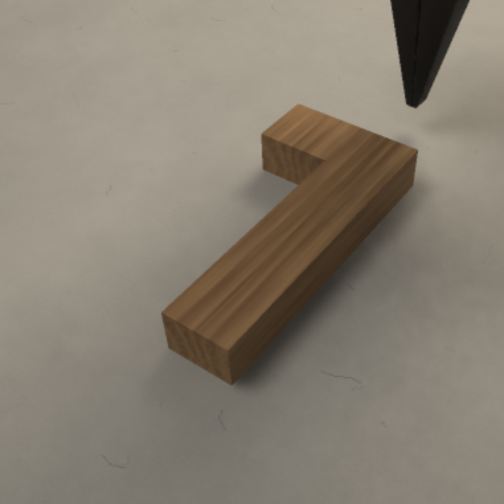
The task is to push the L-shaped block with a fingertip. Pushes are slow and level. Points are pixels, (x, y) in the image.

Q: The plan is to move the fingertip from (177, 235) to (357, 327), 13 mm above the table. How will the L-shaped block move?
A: It slides, and turns counterclockwise by about 40° (seen from above).

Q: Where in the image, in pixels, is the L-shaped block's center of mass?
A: (305, 219)

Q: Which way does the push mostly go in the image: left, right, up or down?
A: right
